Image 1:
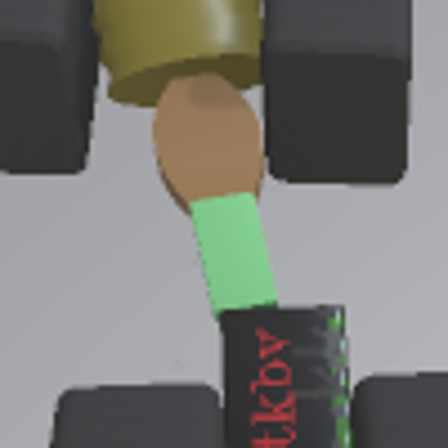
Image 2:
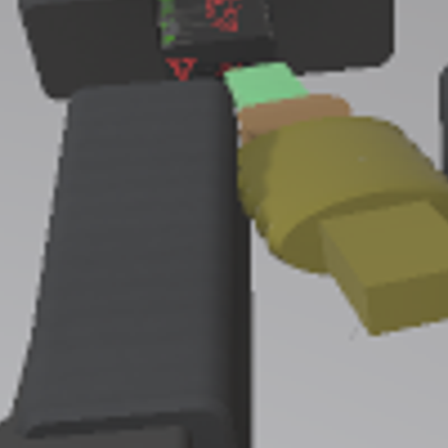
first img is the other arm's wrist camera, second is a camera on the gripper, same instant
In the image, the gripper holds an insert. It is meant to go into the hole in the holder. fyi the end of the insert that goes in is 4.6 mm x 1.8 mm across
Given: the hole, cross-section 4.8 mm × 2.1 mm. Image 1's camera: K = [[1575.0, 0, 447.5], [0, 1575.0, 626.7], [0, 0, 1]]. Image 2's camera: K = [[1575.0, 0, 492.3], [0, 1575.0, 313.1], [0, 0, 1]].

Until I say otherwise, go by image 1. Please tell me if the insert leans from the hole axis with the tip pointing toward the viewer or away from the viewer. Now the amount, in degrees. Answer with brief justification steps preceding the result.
Tip at (246, 312)
20 mm back along its center line: (191, 70)
If it were straight, that would be at (236, 86)
The difference has a component of 20.4 px toward the viewer
At about 9.37 px/mm, that's 20.4 / 9.37 = 2.2 mm
Its tail end leans asin(2.2 / 20) = 6° that way, so its tip points away from the viewer
So: Away, 6°

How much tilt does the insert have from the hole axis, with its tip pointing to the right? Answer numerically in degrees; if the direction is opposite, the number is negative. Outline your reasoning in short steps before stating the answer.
Tip at (246, 312)
20 mm back along its center line: (191, 70)
If it were straight, that would be at (236, 86)
The difference has a component of 43.2 px to the left
At about 13.52 px/mm, that's 43.2 / 13.52 = 3.2 mm
Its tail end leans asin(3.2 / 20) = 9° that way, so its tip points to the right
So: 9

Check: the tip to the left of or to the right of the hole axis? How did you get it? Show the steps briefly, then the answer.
Tip at (246, 312), hole at (283, 330)
Gap along the axis ≈ 1.5 mm
Pushed straight in, it lands at (247, 329)
Its miss has a component of 35.5 px to the left
Scale that way ≈ 14.26 px/mm
Offset = 35.5 / 14.26 = 2.5 mm
So: Left

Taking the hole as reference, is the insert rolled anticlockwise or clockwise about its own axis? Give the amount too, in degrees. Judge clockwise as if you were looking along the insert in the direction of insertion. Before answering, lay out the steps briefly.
Across its tip, its midline runs from (214, 318) to (278, 306)
Matched to the hole, that would run from (214, 318) to (278, 306)
So it's rolled about 0°
So: 0°

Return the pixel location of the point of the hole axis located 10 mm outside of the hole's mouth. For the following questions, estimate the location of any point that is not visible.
(276, 212)

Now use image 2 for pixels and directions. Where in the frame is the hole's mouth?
(221, 75)

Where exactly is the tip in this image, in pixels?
(254, 77)

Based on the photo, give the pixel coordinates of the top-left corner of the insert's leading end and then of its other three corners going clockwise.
(224, 71), (282, 61), (285, 83), (227, 93)

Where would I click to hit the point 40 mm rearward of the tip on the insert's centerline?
(412, 279)

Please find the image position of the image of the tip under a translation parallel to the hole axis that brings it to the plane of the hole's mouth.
(253, 69)

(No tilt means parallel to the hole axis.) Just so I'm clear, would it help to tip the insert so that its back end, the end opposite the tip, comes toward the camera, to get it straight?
No
